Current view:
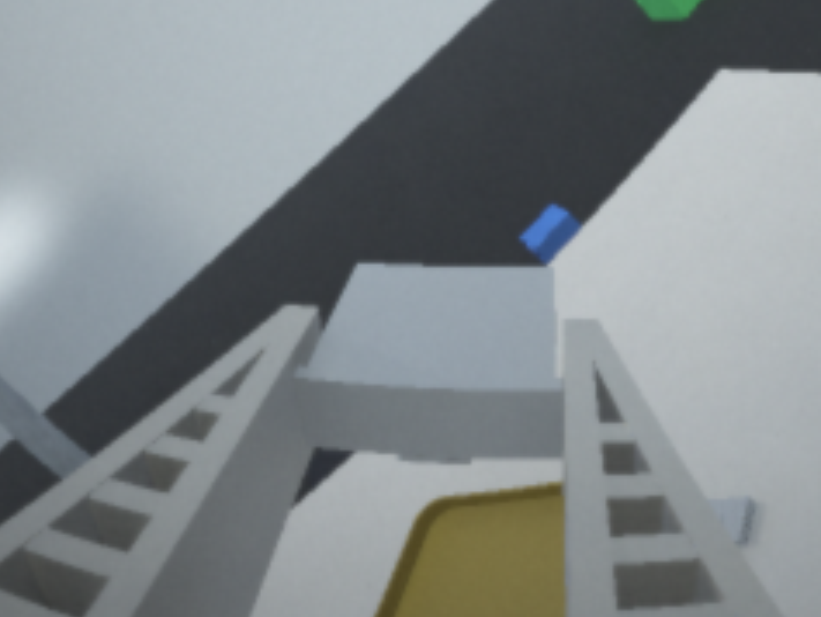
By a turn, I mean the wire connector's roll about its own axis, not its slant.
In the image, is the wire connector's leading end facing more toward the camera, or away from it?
away
